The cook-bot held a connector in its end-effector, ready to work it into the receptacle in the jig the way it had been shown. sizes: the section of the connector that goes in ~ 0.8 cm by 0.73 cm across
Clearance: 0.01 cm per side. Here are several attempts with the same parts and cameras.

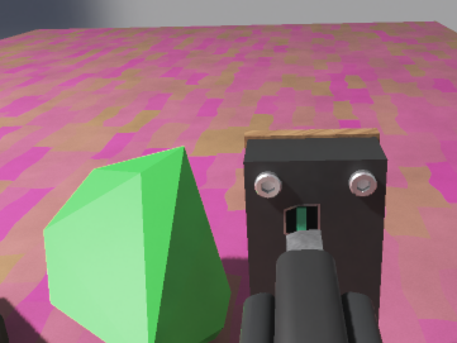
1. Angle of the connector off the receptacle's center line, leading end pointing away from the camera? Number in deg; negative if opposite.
0
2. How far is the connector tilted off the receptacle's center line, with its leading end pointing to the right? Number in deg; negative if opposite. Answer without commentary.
0
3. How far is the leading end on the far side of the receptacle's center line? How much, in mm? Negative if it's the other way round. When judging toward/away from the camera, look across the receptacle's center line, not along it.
0
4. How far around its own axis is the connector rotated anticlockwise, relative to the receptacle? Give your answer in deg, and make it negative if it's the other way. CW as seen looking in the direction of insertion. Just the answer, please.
0
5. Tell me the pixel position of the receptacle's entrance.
(301,221)
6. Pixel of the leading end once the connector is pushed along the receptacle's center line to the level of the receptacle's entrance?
(301,221)
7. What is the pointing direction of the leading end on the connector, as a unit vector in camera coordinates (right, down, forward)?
[0.03, -0.35, 0.94]

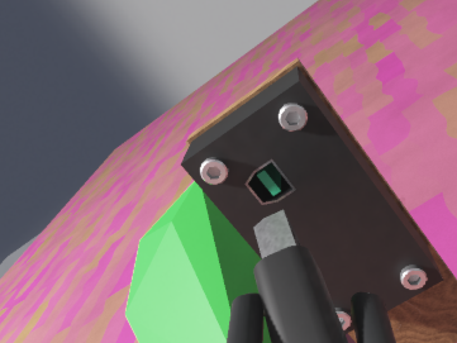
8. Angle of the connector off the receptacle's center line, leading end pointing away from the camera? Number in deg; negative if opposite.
-15
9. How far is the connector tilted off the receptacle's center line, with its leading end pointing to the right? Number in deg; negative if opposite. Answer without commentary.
-14
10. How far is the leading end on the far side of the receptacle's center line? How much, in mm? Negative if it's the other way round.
5
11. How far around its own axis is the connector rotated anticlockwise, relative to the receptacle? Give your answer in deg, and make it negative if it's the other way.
-13
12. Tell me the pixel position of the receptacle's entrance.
(268,184)
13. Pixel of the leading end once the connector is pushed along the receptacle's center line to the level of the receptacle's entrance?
(274,205)
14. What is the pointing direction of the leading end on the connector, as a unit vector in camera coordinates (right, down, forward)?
[-0.22, -0.57, 0.79]

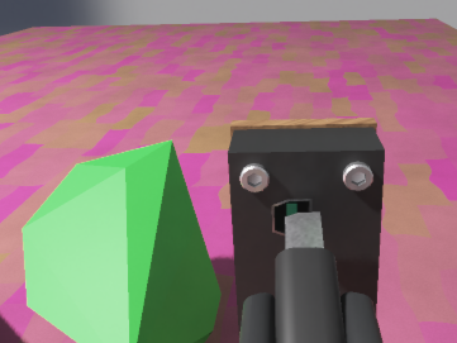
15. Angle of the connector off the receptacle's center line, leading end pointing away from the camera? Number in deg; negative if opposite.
-16
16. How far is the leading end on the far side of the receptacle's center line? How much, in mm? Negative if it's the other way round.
0
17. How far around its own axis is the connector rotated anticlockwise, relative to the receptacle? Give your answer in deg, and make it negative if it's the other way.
0
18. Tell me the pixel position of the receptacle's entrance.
(291,218)
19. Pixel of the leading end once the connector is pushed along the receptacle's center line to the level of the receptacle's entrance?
(301,218)
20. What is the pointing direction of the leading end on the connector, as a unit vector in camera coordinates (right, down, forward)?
[0.01, -0.60, 0.80]

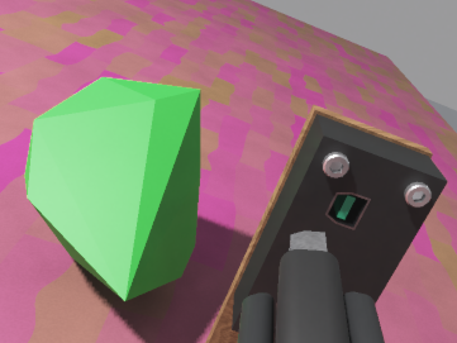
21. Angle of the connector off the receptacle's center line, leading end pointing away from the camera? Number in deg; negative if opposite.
4
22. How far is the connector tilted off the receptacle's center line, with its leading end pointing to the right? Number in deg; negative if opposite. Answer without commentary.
3
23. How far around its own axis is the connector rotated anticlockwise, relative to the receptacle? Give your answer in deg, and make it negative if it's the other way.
19
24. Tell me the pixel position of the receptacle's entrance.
(346,209)
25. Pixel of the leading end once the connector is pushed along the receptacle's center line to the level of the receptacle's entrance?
(301,212)
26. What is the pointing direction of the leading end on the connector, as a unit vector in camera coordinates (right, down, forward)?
[0.05, -0.34, 0.94]

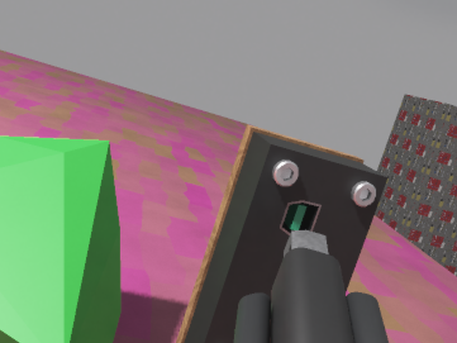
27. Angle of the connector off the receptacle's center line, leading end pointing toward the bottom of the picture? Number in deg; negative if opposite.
-7
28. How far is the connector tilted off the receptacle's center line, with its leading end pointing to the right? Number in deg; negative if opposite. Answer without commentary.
18
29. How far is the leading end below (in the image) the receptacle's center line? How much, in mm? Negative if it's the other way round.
1
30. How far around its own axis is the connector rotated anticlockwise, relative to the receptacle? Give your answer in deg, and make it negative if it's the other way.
3
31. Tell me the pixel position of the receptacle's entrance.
(299,219)
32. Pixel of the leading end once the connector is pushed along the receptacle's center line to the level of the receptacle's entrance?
(285,225)
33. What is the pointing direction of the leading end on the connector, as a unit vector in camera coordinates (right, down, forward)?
[0.03, -0.35, 0.94]

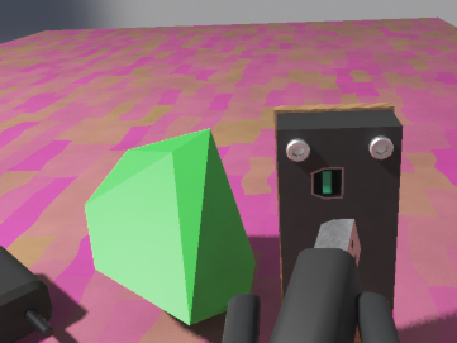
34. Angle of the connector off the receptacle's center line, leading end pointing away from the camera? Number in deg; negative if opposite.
-7
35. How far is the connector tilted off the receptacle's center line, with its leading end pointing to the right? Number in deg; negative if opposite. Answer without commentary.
17
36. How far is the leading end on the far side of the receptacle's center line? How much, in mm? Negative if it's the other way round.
-2
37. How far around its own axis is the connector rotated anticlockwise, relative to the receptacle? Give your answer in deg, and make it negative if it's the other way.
11
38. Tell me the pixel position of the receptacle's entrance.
(327,183)
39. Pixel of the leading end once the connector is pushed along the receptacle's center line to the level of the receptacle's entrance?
(328,175)
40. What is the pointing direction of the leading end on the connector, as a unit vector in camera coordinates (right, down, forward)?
[0.28, -0.50, 0.82]

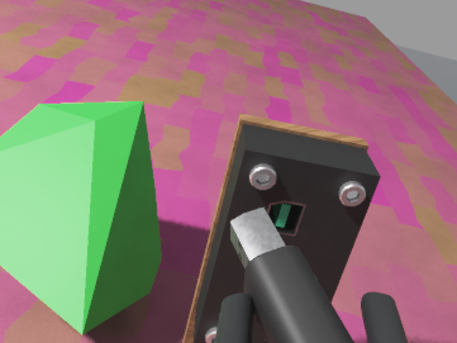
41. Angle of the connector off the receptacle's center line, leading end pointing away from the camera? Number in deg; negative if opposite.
-20
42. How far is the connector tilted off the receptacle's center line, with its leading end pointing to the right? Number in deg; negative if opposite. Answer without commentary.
-18
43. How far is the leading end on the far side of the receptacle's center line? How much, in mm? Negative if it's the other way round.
-9
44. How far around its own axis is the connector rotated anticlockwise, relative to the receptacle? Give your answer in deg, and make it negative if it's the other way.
16
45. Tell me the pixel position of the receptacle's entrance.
(283,217)
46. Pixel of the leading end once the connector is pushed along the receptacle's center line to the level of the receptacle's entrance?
(244,190)
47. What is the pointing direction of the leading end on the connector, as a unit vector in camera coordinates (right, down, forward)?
[-0.41, -0.63, 0.65]

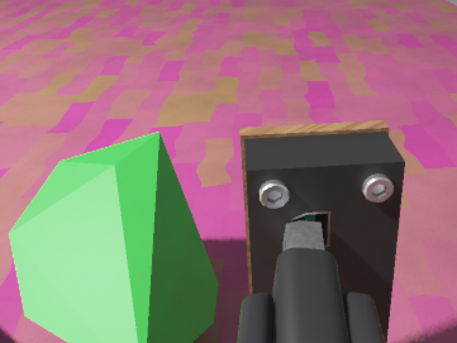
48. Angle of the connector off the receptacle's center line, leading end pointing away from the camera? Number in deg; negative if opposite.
-2
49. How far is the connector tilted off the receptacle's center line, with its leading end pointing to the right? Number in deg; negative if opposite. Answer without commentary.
5
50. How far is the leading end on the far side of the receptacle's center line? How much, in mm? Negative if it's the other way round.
0
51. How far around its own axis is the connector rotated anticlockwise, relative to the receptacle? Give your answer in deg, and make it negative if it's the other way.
-8
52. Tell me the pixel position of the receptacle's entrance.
(310,230)
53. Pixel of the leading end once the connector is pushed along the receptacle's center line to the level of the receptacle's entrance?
(300,233)
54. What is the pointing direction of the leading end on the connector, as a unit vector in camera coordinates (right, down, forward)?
[0.01, -0.48, 0.88]
